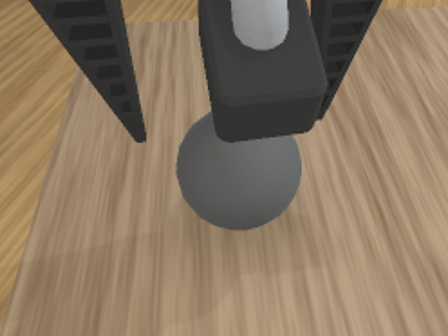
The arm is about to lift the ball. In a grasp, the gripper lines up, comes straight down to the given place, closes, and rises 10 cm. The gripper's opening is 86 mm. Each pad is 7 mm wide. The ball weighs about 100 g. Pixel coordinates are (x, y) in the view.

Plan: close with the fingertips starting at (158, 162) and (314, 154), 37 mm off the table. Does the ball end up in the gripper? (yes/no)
yes
